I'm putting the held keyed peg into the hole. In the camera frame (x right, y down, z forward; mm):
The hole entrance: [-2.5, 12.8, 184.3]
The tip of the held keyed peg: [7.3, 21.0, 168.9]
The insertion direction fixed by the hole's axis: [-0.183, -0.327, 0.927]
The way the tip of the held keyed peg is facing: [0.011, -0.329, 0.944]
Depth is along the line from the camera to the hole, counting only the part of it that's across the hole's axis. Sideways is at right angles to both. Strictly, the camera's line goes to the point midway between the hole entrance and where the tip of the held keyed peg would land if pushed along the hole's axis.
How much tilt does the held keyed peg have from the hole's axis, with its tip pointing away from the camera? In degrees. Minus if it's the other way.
5

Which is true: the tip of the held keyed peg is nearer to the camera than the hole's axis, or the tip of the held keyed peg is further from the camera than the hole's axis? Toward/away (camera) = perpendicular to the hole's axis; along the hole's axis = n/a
further

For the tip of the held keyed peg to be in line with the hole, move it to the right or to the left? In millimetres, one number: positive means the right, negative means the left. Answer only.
-4.9

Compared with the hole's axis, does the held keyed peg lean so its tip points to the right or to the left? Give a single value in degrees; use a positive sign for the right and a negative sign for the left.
10
